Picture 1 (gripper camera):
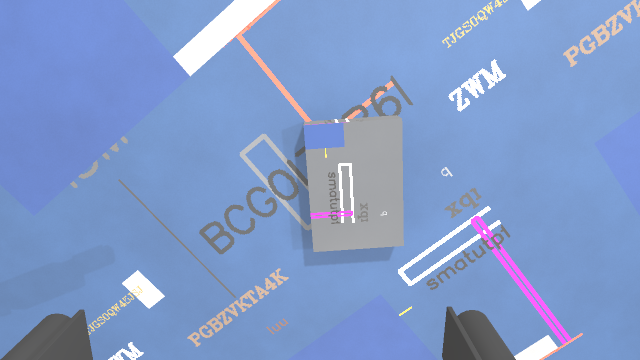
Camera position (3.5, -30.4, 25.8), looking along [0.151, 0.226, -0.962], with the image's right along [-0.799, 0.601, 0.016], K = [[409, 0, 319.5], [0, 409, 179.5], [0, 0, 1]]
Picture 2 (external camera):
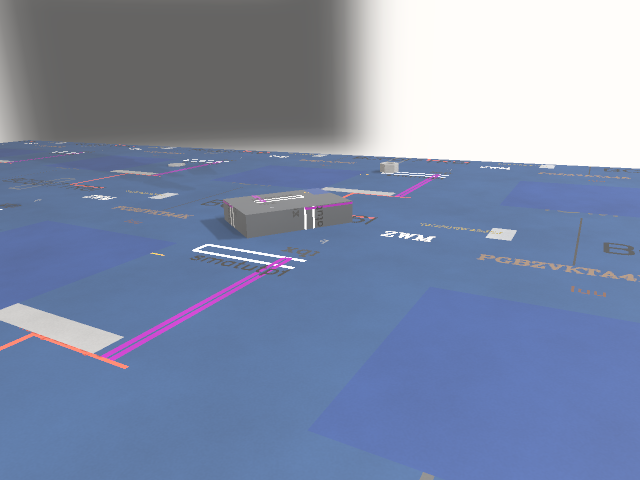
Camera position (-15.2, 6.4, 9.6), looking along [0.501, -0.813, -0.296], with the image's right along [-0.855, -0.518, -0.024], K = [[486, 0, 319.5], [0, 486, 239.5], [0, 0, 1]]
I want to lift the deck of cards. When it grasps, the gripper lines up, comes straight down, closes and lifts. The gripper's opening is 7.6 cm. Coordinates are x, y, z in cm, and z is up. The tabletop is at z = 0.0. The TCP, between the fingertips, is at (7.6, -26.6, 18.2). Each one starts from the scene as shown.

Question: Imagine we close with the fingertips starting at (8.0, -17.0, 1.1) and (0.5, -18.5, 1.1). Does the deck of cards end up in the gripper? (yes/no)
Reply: no

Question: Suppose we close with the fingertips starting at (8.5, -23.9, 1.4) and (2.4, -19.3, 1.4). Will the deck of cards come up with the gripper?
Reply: No.

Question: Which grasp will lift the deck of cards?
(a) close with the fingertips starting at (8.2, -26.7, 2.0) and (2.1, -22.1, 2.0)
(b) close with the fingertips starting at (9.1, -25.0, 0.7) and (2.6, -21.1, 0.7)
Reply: (b)

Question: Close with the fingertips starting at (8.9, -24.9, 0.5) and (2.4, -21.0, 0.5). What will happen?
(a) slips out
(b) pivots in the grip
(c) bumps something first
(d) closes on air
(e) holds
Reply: e

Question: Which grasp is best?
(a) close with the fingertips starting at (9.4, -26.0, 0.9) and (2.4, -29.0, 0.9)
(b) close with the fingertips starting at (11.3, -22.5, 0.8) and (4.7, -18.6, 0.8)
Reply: (b)

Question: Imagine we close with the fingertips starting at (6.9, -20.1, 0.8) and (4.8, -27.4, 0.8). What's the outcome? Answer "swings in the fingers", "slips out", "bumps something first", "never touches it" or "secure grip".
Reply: bumps something first

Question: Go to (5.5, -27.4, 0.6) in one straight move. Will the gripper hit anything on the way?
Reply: Yes.

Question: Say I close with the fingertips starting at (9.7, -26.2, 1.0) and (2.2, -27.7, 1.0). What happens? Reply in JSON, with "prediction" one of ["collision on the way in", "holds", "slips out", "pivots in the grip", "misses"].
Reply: {"prediction": "slips out"}

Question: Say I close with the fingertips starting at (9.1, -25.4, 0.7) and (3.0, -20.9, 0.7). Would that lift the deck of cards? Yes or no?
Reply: Yes

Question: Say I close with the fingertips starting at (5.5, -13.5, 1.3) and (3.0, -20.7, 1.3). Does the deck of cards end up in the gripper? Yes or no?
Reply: No
